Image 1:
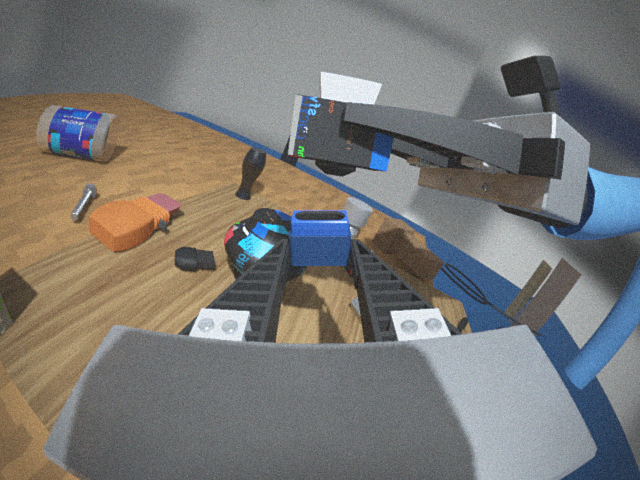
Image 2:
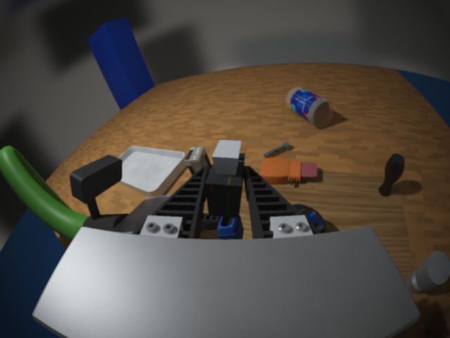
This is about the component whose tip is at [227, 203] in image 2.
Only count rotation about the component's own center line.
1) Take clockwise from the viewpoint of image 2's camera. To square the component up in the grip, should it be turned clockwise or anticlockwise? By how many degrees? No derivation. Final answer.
Anticlockwise, 7.9°

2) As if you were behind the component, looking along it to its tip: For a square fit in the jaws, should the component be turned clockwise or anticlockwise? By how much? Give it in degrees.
Anticlockwise, 7.9°

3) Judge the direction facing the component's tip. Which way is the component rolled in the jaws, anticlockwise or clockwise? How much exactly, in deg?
Anticlockwise, 7.9°

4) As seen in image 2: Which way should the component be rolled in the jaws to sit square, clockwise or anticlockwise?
Anticlockwise
